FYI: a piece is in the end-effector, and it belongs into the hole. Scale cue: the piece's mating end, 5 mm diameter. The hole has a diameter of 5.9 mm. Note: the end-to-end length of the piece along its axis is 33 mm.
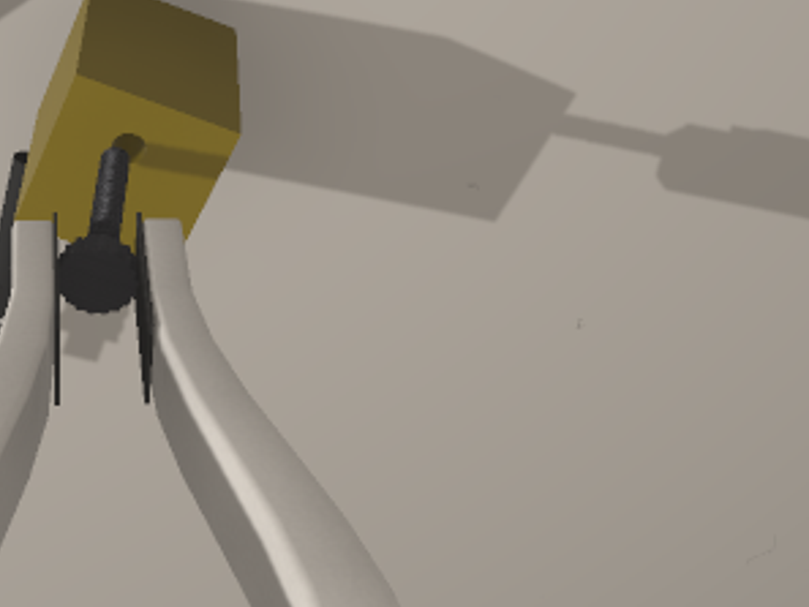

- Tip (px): (115, 158)
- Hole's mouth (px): (129, 148)
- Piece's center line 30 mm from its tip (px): (98, 269)
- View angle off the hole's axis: 32 deg
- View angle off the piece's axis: 33 deg
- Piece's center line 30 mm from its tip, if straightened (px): (102, 269)
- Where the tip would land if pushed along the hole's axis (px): (116, 149)
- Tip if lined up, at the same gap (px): (128, 157)
